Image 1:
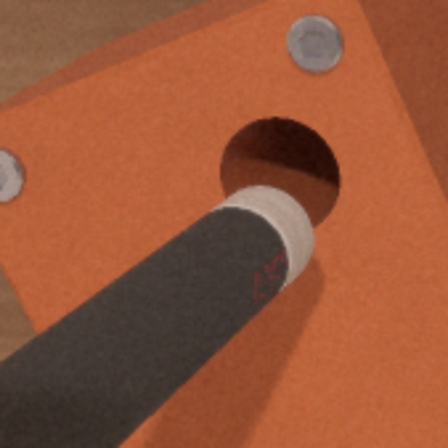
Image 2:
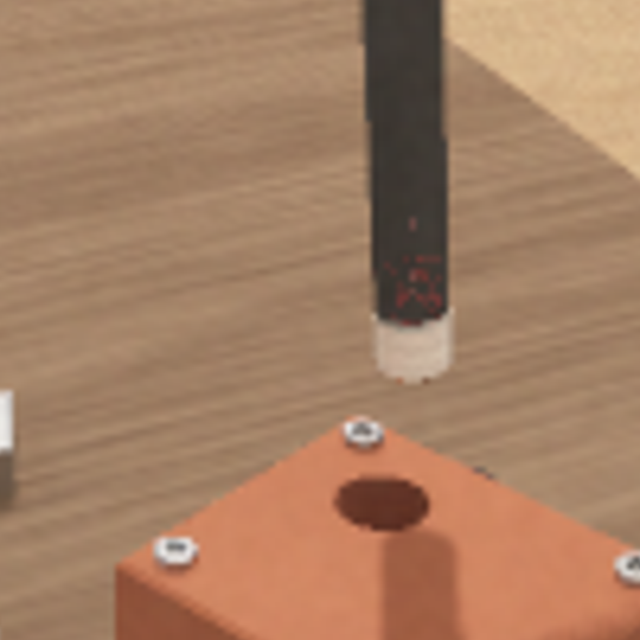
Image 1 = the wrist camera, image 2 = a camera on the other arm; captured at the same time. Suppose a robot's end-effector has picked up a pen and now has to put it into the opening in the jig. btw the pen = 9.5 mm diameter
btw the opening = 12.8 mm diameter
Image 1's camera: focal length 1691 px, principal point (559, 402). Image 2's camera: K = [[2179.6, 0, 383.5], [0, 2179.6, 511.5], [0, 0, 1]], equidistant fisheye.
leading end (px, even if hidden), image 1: (267, 233)
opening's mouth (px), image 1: (280, 177)
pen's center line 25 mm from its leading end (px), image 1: (172, 312)
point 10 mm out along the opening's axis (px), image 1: (258, 202)
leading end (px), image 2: (413, 366)
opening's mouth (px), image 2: (382, 502)
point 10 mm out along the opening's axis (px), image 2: (386, 439)
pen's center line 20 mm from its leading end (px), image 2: (409, 228)
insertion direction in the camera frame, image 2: [-0.06, 0.81, 0.58]
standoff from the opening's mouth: 20 mm
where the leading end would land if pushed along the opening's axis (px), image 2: (403, 497)
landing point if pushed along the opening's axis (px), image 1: (310, 178)

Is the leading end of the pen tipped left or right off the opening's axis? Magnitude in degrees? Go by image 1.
5° right

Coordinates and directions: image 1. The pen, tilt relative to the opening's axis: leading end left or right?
right

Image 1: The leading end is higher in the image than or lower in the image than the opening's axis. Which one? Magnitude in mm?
0 mm

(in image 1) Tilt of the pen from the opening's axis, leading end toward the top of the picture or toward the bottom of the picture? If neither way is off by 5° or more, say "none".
none

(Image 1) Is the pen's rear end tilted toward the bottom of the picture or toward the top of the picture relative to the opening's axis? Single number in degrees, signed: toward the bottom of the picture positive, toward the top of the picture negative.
-1
